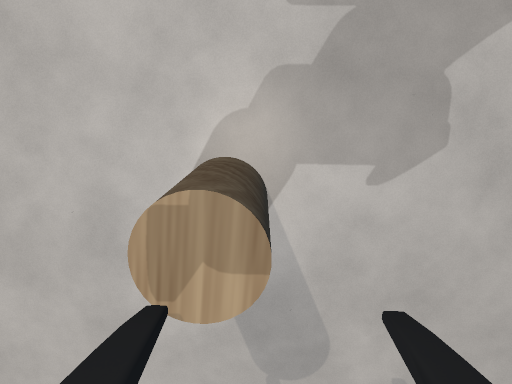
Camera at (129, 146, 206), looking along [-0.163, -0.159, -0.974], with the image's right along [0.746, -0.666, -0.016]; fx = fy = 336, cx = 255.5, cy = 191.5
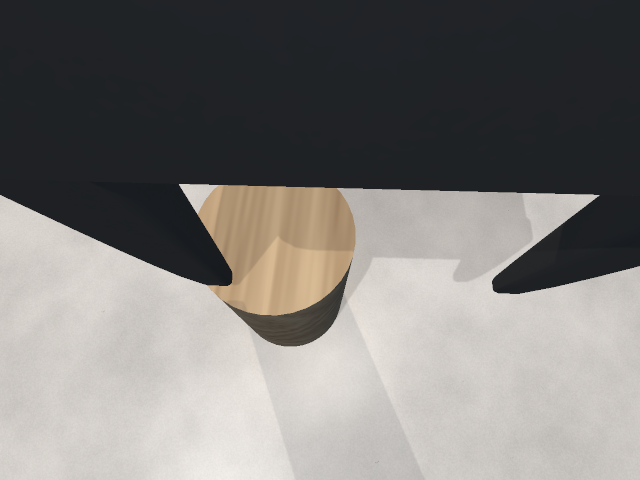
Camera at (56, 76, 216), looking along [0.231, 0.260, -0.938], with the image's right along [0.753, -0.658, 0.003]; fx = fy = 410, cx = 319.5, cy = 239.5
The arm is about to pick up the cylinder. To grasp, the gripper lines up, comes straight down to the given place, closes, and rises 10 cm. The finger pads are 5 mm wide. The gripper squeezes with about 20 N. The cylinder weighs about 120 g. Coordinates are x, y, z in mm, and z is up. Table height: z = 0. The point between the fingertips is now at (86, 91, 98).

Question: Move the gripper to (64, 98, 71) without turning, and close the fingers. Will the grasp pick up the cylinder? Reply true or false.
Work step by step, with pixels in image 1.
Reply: Open fingertips: (137, 293) and (309, 297)
Their height above the table: 71 mm
Way in: clear.
The fingers overlap it by 21 mm from their tips.
They meet a corner or a slope.
That's too steep for friction to hold.
Answer: false

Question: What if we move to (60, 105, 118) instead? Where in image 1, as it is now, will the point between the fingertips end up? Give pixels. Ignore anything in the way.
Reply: (182, 368)

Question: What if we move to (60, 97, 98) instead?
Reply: (211, 342)

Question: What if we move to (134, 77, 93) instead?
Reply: (402, 252)

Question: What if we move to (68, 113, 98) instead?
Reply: (196, 300)

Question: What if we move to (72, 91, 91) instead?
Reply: (245, 323)

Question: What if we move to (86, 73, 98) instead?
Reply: (306, 346)

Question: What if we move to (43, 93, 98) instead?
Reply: (185, 374)

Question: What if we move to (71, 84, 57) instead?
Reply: (258, 291)
